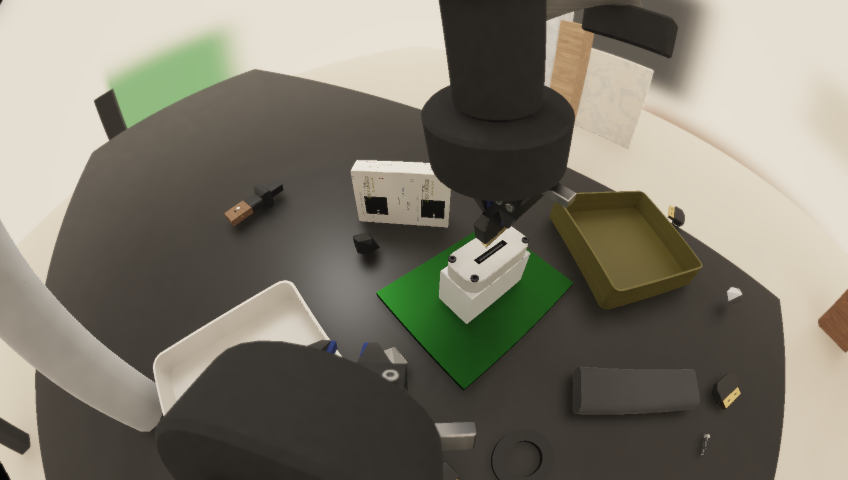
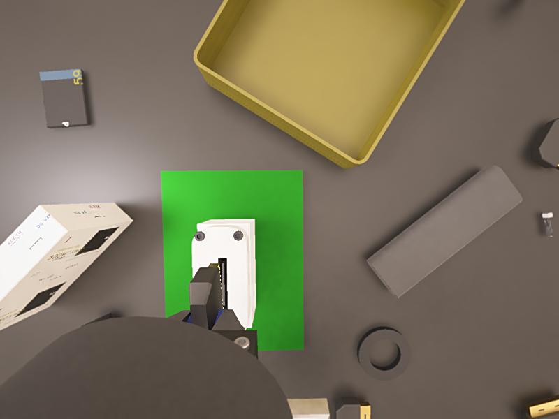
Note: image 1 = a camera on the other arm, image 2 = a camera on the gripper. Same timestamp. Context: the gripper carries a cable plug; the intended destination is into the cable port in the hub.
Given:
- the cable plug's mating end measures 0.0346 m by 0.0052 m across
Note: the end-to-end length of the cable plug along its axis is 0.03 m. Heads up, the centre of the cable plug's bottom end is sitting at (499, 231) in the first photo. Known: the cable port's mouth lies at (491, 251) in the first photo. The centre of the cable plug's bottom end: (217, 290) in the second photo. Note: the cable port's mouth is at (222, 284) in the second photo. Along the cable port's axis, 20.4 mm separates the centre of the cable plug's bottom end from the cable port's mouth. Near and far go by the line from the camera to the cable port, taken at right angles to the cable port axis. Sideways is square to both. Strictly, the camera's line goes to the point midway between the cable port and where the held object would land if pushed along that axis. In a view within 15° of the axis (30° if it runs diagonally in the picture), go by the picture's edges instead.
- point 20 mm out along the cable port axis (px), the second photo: (215, 296)
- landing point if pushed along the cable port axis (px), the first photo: (495, 250)
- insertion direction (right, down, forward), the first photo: [-0.01, 0.72, 0.69]
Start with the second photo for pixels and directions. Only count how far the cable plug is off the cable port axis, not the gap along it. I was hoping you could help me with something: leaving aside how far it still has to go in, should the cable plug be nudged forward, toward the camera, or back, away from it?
back
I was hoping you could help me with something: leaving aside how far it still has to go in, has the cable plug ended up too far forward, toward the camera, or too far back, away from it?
forward
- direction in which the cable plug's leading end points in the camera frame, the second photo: [0.01, -0.29, 0.96]
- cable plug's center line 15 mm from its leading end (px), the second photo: (209, 308)
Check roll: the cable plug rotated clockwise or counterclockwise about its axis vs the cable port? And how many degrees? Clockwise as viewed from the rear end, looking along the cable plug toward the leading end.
0°
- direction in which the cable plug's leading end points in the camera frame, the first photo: [0.20, 0.61, 0.77]
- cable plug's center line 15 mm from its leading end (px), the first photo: (499, 219)
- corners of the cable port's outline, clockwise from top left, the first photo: (473, 260), (502, 239), (507, 243), (478, 264)
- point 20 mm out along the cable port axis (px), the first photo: (495, 233)
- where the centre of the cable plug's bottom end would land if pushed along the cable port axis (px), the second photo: (224, 279)
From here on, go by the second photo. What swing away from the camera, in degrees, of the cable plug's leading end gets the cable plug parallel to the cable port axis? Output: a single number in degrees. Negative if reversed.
+13
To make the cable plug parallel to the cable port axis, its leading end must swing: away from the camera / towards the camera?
away
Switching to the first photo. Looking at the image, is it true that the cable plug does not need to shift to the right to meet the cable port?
Yes
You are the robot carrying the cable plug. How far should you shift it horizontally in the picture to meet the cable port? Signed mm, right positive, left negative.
-2.7 mm
